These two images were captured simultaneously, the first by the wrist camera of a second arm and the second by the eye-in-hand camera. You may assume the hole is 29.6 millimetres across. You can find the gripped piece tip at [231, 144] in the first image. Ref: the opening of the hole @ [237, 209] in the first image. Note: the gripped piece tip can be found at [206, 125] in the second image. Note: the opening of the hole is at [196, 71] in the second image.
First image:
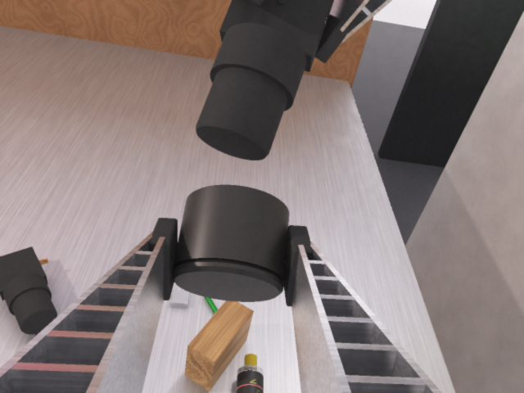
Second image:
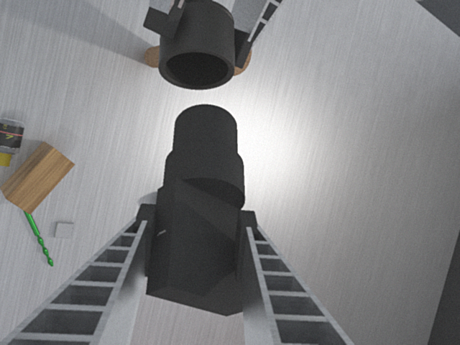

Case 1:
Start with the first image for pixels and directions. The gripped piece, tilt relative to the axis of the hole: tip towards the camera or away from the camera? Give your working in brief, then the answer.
Tip at [231, 144]
50 mm back along its center line: [273, 31]
If it were straight, that would be at [246, 44]
The difference has a component of 21.8 px towards the camera
At about 1.87 px/mm, that's 21.8 / 1.87 = 11.7 mm
Its rear end leans asin(11.7 / 50) = 14° that way, so its tip points away from the camera
=> Away
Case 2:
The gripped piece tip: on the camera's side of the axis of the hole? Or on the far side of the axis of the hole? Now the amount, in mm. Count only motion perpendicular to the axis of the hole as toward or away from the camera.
Camera's side, 0.1 mm
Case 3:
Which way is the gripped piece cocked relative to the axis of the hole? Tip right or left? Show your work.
Tip at [231, 144]
50 mm back along its center line: [273, 31]
If it were straight, that would be at [246, 44]
The difference has a component of 24.0 px right
At about 2.46 px/mm, that's 24.0 / 2.46 = 9.8 mm
Its rear end leans asin(9.8 / 50) = 11° that way, so its tip points left
=> Left
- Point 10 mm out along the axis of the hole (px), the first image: [241, 183]
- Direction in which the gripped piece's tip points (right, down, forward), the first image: [-0.32, 0.92, -0.23]
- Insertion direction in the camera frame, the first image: [-0.10, 0.89, -0.45]
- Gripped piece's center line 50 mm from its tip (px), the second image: [202, 222]
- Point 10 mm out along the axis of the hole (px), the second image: [196, 90]
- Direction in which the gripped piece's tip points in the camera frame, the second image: [-0.01, -0.82, 0.57]
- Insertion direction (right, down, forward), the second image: [-0.01, -0.95, 0.30]
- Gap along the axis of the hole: 25.7 mm
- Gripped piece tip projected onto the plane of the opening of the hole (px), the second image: [206, 75]
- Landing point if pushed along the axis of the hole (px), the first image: [221, 206]
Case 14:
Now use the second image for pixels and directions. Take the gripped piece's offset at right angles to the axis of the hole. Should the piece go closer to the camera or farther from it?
Closer
